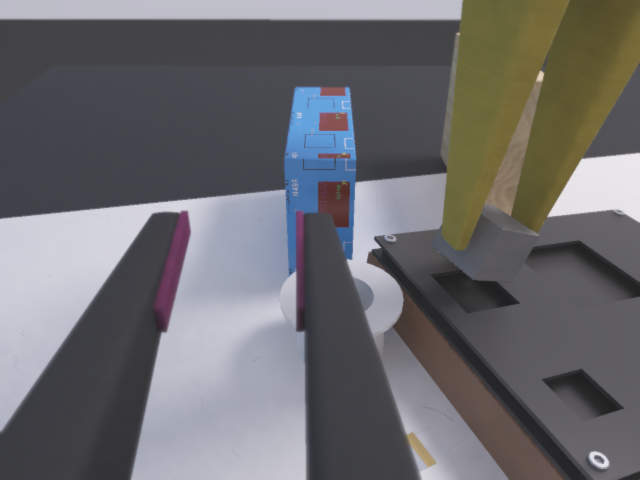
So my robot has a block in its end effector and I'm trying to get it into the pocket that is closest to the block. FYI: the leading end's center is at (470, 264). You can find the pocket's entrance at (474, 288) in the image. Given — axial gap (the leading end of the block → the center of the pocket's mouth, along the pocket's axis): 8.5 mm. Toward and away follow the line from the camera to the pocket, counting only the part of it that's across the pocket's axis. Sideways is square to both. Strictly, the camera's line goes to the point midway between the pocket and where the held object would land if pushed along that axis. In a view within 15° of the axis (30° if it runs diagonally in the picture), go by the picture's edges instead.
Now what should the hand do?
Tilt the block's back end 11° left and 13° to the near side, pivoting on its leading end. Turn it 7° clockwise, as seen from its back end. Shift the block 5 mm right and 5 mm to the near side. Then guide it straight in.
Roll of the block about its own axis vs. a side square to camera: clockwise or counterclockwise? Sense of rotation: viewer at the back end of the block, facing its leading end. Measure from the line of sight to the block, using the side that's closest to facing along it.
clockwise
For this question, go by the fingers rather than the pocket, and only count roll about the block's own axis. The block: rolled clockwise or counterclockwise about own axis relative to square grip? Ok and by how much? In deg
counterclockwise, 7°
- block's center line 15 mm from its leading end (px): (487, 234)
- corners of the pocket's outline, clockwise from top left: (430, 274), (480, 266), (520, 303), (467, 313)
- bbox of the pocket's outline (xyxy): [430, 266, 520, 313]
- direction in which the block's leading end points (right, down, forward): [-0.38, 0.86, 0.35]
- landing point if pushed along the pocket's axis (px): (465, 280)
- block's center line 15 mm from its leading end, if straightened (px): (479, 234)
